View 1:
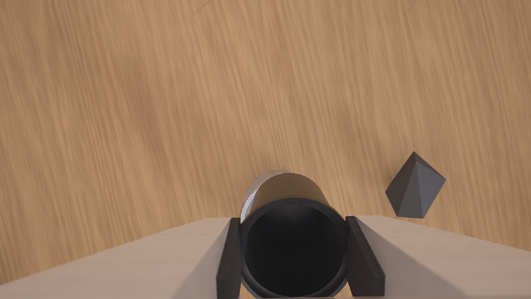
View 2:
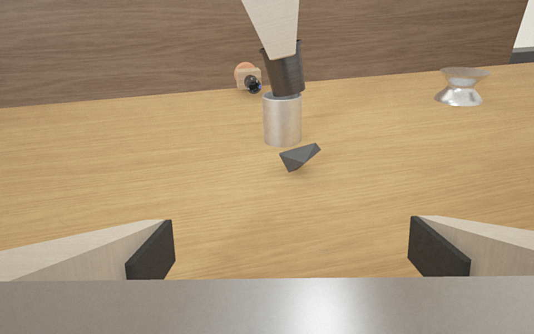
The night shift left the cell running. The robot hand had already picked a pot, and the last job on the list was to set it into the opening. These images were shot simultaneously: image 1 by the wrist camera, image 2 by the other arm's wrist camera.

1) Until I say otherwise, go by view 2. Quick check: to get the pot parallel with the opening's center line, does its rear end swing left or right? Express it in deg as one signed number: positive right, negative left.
11

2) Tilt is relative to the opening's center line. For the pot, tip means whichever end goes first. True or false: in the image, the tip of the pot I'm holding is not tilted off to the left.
True

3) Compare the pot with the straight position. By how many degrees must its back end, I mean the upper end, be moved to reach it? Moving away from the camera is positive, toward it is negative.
-2°

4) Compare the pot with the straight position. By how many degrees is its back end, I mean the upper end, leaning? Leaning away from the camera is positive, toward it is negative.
+2°

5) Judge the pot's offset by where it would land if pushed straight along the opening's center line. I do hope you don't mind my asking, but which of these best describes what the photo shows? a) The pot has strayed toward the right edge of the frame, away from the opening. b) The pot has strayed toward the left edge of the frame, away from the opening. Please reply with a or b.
a

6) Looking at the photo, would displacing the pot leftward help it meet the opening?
Yes

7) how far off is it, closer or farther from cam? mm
closer, 1.4 mm
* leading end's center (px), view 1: (289, 208)
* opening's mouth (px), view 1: (283, 223)
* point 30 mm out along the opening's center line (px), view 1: (291, 249)
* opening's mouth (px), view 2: (281, 94)
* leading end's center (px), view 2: (289, 91)
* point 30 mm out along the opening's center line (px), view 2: (281, 50)
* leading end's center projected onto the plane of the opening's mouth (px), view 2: (289, 95)
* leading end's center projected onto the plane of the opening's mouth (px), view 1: (288, 207)

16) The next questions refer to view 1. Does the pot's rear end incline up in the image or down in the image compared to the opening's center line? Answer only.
down

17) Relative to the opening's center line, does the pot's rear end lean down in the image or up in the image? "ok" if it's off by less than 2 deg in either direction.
down
